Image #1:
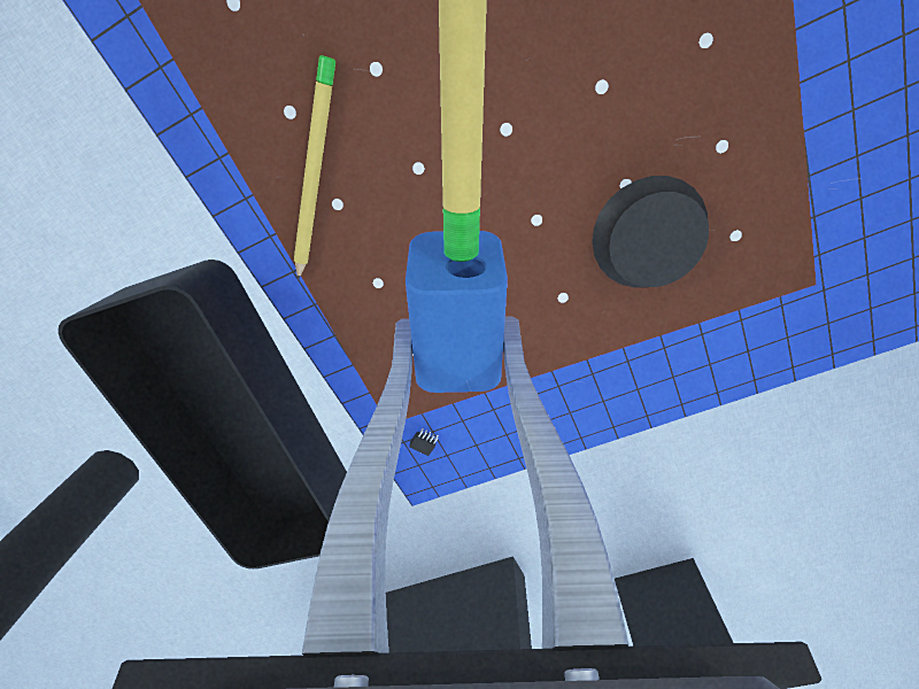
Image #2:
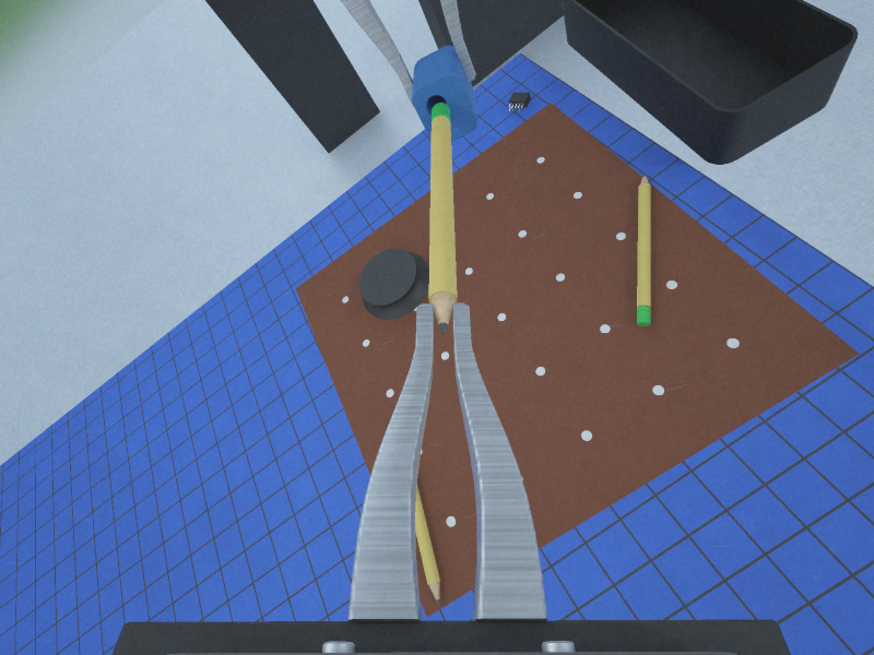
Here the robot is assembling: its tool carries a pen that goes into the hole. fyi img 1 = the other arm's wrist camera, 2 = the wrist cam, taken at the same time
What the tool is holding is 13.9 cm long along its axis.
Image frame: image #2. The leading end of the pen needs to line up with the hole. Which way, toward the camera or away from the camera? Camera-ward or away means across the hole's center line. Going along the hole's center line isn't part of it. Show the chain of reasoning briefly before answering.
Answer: Image #2: leading end at [440, 111], hole at [436, 106]
Image #1: leading end at [461, 255], hole at [466, 266]
Let g be the gap along the axis, d the offset away from image #2's camera, and s the offset to the right in image #2
s ≈ 2.1 mm
In image #2 it looks 2.2 mm out along the axis: 0.4 g + 0.92 d - 0.01 s = 2.2
In image #1 it looks 3.0 mm out along the axis: 0.85 g + 0.49 d + 0.21 s = 3.0
Solving: g = 2.2 mm, d = 1.5 mm
=> toward
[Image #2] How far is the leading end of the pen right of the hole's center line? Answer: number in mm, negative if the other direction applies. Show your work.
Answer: Leading end at [440, 111], hole at [436, 106]
Gap along the axis ≈ 2.1 mm
Pushed straight in, it lands at [440, 109]
Its miss has a component of 4.1 px right
Scale that way ≈ 2.0 px/mm
Offset = 4.1 / 2.0 = 2.0 mm
=> 2.0
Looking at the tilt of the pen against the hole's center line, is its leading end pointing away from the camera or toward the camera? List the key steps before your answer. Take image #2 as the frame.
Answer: If it were straight, the pen would be seen about 24° from end-on
It's seen about 26° from end-on
Its tail end leans 26 - 24 = 2° away from the camera, so its leading end points toward the camera
=> toward
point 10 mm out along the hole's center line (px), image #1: [466, 232]
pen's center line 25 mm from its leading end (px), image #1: [461, 160]
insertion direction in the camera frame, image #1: [0.01, 0.75, 0.66]
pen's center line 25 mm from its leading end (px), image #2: [441, 137]
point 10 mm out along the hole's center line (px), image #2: [436, 115]
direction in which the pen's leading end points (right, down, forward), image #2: [0.00, -0.79, 0.61]
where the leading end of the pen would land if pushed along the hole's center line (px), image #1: [461, 261]
